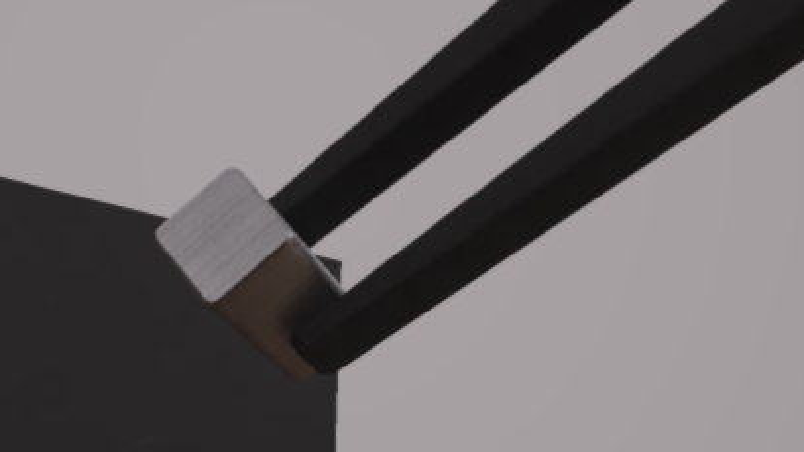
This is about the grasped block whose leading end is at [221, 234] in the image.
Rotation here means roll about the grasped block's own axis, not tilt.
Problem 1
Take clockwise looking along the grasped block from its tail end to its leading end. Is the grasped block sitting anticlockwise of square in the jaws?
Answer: no
